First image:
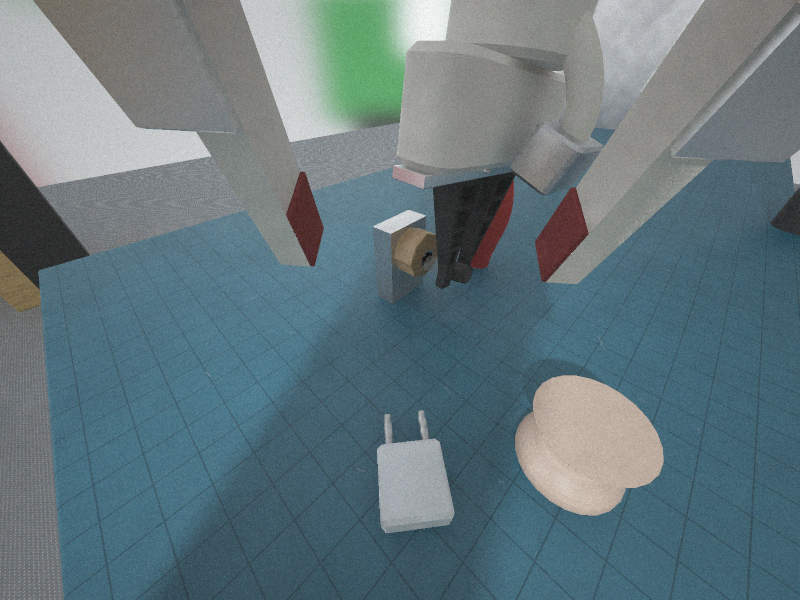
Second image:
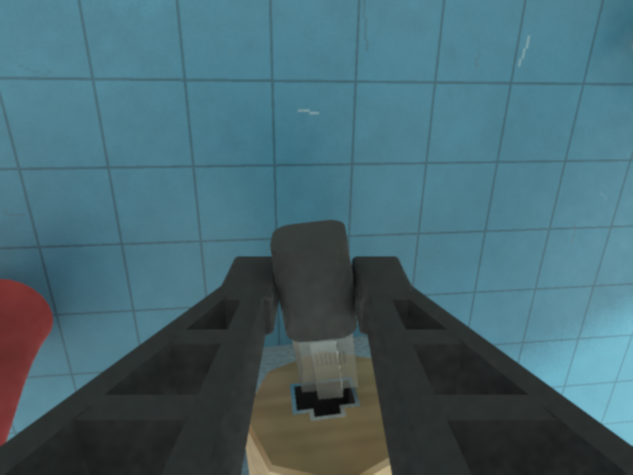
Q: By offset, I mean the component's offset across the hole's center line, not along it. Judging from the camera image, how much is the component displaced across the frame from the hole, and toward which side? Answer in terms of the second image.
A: 1.4 mm toward the right
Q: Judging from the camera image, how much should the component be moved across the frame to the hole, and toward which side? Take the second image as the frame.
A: 1.4 mm toward the left
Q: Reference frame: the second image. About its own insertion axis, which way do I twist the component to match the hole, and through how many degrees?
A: Counterclockwise, through 7 degrees.
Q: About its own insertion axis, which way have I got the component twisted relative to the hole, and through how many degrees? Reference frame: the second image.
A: Clockwise, through 7 degrees.
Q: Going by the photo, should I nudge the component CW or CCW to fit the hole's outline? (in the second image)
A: Nudge it 7° CCW.
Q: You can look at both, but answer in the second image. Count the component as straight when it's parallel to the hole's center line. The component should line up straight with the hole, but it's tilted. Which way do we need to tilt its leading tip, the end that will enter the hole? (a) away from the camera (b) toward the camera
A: b
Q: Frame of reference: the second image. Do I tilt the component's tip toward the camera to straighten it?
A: Yes.
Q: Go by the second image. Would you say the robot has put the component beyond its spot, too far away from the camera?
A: Yes
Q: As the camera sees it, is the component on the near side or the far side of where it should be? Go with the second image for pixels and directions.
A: the far side
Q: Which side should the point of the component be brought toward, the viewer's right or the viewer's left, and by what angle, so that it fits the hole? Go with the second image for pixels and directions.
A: The viewer's left, 5°
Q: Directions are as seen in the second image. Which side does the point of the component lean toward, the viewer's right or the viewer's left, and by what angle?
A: The viewer's right, 5°
